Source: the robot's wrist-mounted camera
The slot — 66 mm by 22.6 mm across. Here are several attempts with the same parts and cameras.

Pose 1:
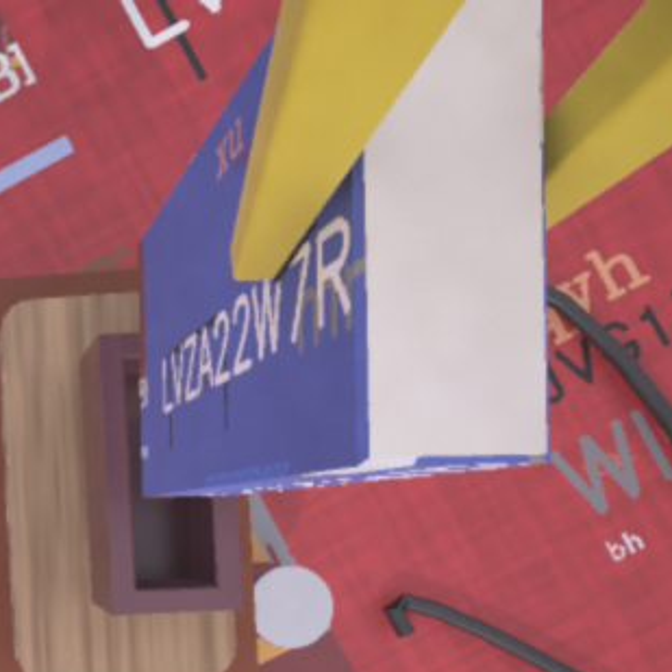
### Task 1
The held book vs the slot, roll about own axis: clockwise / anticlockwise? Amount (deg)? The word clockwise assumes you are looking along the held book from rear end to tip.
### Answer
Clockwise, 2°
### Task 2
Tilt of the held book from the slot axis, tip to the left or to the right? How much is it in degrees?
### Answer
0°
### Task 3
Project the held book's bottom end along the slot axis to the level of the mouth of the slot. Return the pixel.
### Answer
(162, 383)

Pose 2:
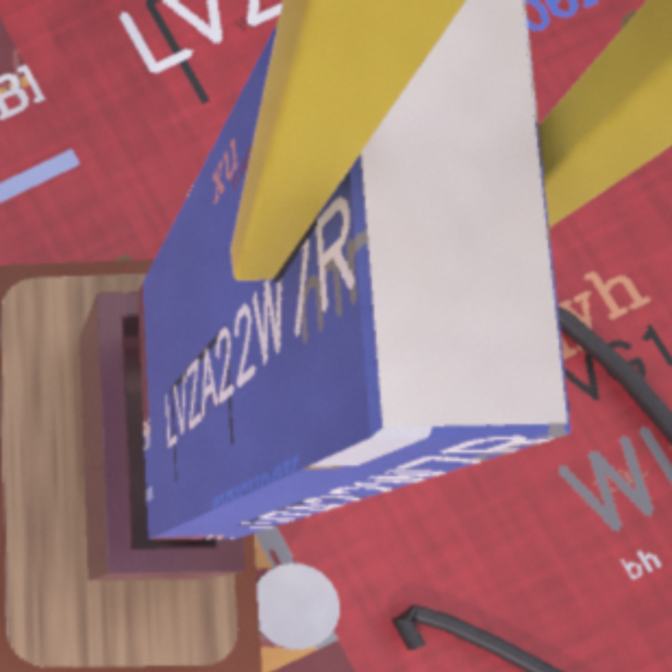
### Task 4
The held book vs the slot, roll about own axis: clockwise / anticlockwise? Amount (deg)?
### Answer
0°
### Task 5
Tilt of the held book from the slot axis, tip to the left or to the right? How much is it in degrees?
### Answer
0°
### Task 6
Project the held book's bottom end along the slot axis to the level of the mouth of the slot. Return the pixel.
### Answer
(169, 428)
